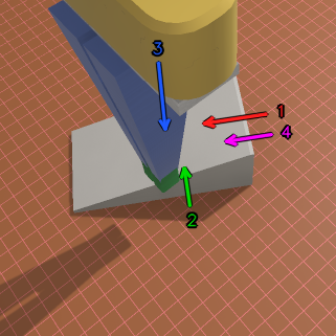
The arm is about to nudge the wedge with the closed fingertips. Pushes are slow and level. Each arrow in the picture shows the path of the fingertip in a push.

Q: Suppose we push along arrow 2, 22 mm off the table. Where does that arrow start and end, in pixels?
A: From (189, 205) to (184, 168)

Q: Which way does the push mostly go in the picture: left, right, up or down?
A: up

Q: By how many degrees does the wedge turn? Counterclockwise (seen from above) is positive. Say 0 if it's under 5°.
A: 0
